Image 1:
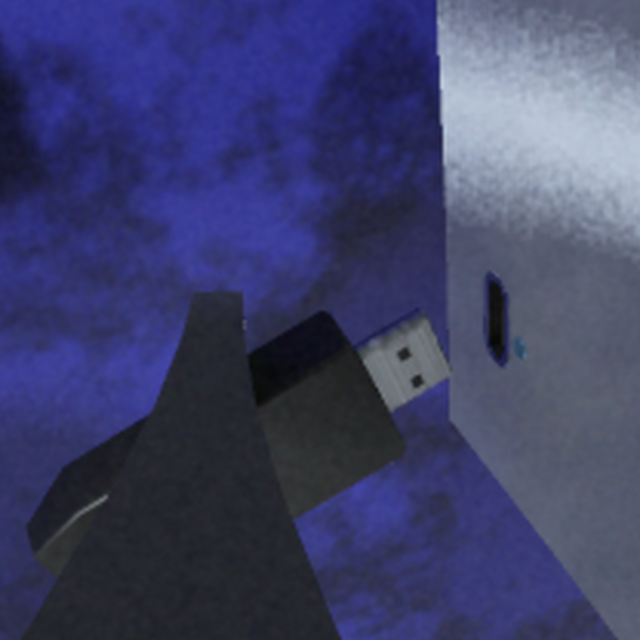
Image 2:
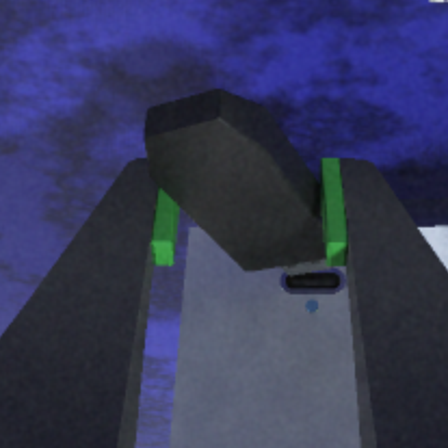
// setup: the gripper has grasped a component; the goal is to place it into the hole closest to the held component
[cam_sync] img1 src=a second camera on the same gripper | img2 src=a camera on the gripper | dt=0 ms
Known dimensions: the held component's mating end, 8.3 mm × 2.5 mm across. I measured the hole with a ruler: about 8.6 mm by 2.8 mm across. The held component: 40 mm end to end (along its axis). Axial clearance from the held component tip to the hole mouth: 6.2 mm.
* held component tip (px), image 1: (437, 340)
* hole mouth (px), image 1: (496, 320)
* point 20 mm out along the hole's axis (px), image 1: (295, 394)
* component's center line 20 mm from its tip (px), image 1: (243, 456)
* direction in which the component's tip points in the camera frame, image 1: [0.85, -0.51, -0.10]
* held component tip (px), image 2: (311, 265)
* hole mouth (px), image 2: (312, 281)
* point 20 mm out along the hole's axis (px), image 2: (304, 224)
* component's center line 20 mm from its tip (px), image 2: (256, 200)
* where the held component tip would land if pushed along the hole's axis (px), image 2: (313, 280)
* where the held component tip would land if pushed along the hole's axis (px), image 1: (496, 319)
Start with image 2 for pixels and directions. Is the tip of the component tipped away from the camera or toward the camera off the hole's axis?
toward
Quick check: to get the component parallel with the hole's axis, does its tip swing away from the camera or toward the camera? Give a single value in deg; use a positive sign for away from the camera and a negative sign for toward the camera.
+6
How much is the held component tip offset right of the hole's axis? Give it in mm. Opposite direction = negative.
+0.1
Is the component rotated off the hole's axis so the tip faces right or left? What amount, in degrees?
right, 17°
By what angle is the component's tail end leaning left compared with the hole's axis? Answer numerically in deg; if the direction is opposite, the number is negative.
+17
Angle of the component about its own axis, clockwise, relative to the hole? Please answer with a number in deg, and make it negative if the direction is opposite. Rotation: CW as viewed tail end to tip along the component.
-3
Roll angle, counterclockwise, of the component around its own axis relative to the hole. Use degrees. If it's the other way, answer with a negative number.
+3
